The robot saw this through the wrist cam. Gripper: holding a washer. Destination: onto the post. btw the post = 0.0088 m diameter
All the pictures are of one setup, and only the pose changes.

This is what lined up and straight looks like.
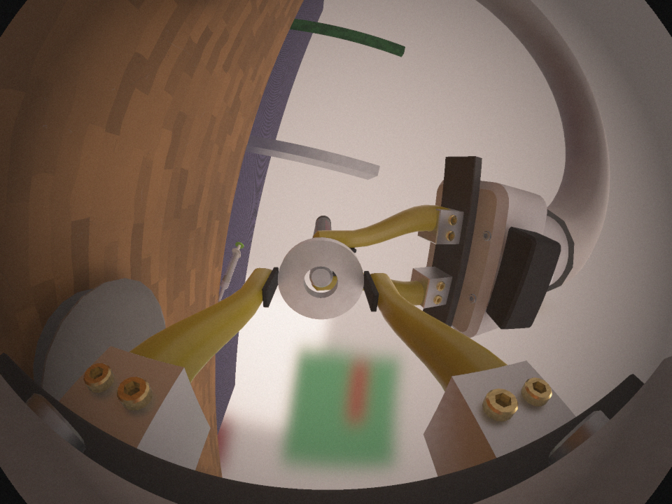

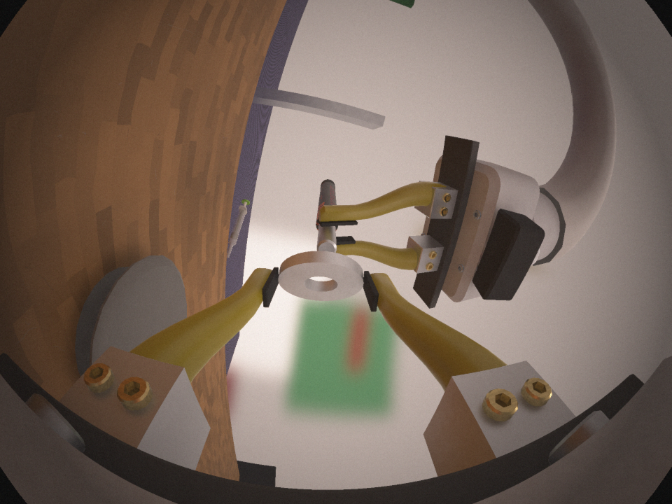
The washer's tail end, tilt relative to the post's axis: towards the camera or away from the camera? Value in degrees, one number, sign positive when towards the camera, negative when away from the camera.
-27.4
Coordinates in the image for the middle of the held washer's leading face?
(321, 273)
